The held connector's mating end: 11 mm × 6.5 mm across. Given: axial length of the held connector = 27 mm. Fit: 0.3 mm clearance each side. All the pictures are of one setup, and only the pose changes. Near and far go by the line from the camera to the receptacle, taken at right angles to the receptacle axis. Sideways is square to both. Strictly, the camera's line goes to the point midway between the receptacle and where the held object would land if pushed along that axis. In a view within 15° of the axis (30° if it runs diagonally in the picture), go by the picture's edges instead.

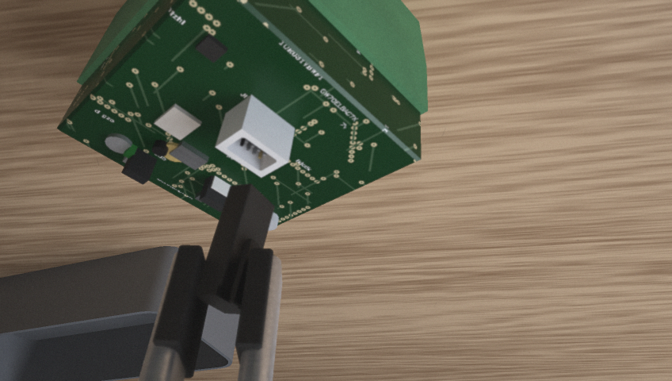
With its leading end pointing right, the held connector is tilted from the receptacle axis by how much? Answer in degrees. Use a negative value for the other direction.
2.9
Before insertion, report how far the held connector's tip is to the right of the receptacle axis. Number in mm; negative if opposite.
2.6
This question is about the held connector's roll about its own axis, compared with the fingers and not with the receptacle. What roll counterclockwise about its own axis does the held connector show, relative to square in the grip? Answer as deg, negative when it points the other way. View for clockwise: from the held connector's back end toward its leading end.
28.2
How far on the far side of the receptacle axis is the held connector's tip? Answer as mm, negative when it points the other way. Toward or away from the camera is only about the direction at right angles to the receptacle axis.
1.4
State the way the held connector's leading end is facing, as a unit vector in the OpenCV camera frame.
[0.17, -0.85, 0.49]

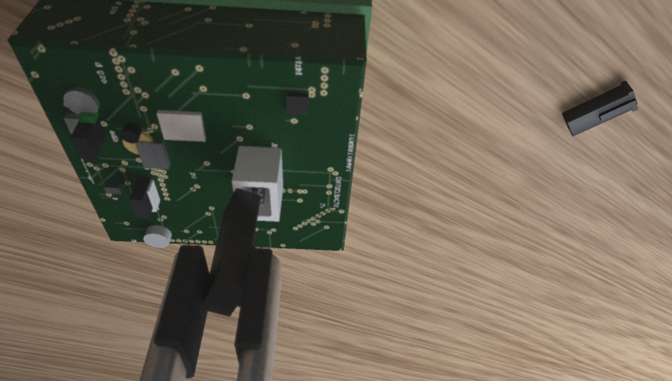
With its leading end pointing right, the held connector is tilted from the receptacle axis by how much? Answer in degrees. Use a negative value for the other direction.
0.7
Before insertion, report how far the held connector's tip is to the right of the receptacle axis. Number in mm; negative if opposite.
-3.5
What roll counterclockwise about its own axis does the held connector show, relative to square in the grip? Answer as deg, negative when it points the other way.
-23.4
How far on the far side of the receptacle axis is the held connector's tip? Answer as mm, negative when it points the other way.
1.0
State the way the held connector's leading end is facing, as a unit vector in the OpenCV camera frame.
[0.01, -0.72, 0.69]

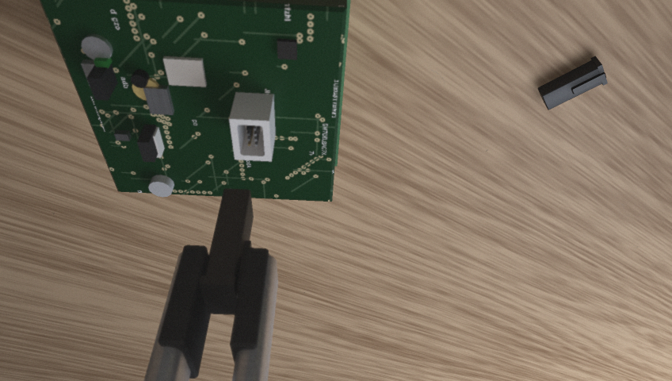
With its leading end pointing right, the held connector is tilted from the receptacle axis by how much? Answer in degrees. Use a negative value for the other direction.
0.0
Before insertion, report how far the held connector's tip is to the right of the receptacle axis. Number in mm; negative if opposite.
0.0
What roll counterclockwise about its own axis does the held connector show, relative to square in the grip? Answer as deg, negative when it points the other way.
0.0
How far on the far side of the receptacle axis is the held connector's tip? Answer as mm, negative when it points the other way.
0.0
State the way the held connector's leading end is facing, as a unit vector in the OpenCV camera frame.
[0.01, -0.74, 0.67]

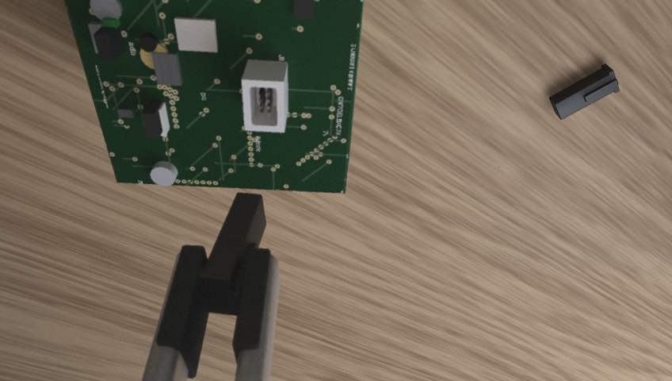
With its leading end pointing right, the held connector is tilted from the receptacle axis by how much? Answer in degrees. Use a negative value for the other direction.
6.9
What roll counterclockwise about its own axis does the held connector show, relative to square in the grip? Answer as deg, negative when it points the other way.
3.8
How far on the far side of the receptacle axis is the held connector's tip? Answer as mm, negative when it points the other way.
16.6
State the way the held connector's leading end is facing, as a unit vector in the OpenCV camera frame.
[0.14, -0.66, 0.74]

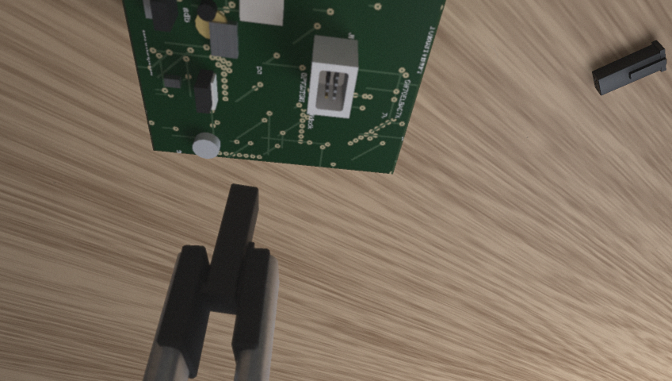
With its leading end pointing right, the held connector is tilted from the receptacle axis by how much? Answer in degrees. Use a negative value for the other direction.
3.6
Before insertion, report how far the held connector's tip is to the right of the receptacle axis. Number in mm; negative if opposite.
-17.7
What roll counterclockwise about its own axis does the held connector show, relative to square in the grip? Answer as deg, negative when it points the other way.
-4.2
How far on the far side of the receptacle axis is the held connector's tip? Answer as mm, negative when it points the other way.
20.2
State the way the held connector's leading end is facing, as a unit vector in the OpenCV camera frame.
[0.11, -0.84, 0.53]

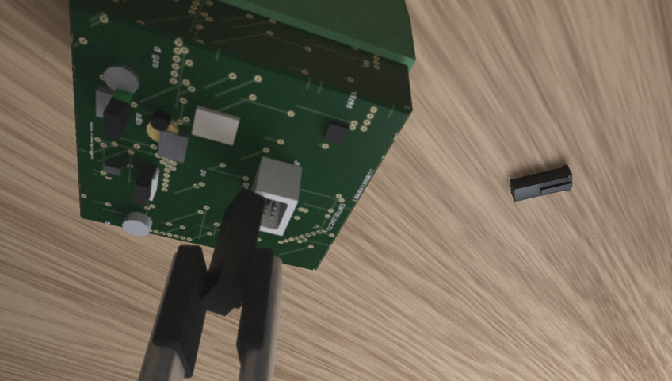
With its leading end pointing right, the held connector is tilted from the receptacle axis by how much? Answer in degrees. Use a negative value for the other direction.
1.4
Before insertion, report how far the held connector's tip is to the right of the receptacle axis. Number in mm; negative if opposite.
-6.4
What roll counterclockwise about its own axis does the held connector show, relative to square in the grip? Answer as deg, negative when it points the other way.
-30.6
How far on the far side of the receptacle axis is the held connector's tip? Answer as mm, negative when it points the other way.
-2.8
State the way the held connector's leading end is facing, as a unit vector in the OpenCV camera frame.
[0.06, -0.73, 0.68]

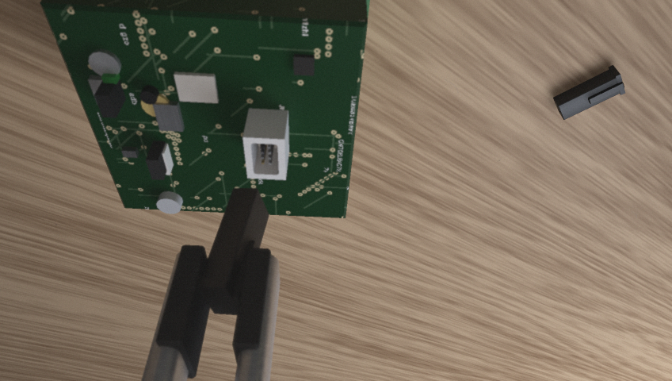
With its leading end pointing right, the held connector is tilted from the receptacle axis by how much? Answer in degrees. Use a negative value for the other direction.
6.7
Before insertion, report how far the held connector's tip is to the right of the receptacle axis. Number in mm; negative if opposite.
-1.6
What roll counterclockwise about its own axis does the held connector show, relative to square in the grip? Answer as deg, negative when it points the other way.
12.7
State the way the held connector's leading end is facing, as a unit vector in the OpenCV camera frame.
[0.14, -0.76, 0.63]

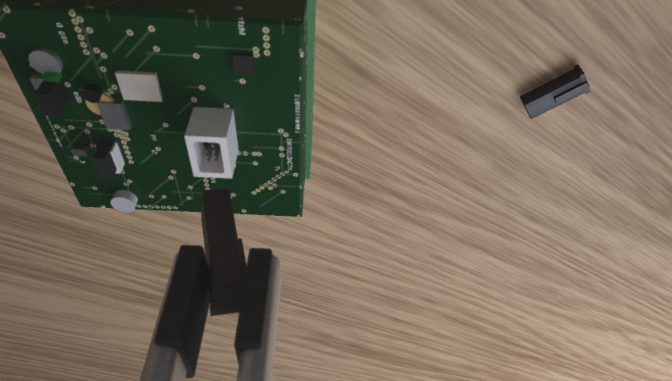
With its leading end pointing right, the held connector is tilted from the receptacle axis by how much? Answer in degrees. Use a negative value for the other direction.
-15.5
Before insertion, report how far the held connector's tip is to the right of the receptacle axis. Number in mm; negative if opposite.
4.2
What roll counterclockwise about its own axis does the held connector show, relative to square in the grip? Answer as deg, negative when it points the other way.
-9.7
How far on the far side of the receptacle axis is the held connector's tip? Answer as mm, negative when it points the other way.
-1.6
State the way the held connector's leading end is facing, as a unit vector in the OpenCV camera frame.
[-0.26, -0.73, 0.63]
